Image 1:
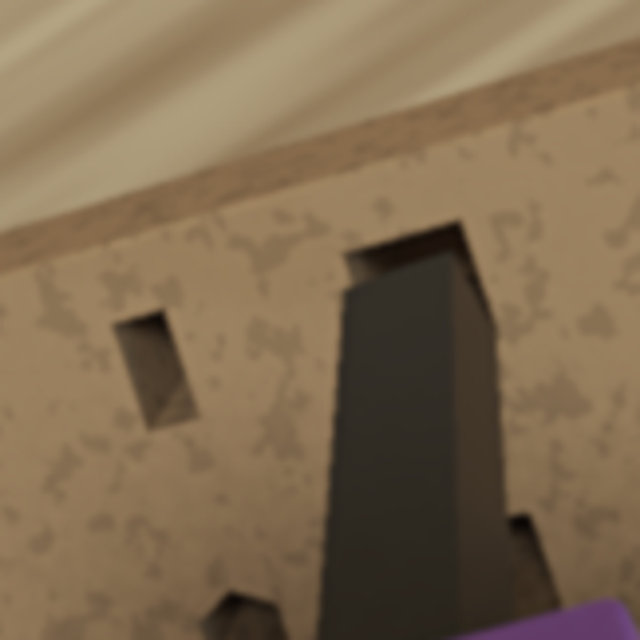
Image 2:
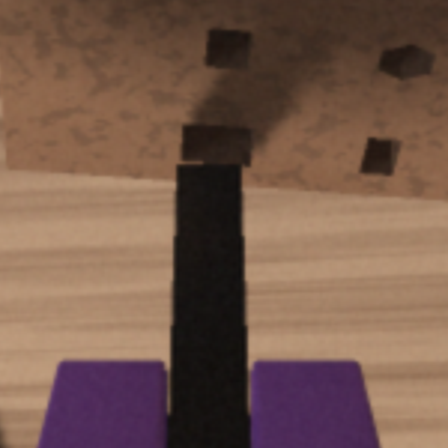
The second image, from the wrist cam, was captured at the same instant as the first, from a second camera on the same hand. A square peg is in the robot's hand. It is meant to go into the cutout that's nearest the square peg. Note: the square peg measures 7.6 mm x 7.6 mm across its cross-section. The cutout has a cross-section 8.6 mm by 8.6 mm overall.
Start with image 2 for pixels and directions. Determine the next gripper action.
Swing the square peg's back end 2° left and 20° away from the camera, pivoting on its leading end. Turn it 4° clockwise, as seen from its back end. Shift the square peg 0.7 mm right. Then slide it straight in.
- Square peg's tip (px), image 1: (420, 315)
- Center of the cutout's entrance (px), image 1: (421, 295)
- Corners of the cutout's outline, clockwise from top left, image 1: (341, 252), (461, 218), (501, 339), (381, 372)
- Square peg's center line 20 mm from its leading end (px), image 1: (418, 554)
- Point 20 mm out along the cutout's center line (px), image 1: (385, 406)
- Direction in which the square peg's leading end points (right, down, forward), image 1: [0.07, -0.40, 0.92]
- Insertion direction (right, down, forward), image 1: [0.17, -0.06, 0.98]
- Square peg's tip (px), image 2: (209, 190)
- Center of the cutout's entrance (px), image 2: (217, 145)
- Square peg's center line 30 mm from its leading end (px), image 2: (209, 398)
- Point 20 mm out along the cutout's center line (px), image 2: (209, 306)
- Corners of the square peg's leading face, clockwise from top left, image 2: (176, 164), (241, 164), (241, 216), (177, 216)
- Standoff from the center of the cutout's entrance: 5.8 mm
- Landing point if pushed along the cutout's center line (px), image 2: (211, 146)
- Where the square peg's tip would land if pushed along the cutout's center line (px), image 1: (429, 287)
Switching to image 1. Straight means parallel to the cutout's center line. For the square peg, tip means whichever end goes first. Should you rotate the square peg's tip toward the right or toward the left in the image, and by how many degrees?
Toward the right, 11°
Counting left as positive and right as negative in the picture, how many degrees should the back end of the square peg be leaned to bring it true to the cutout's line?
11°
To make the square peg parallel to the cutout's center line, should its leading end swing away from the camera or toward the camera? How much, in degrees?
Away, 18°
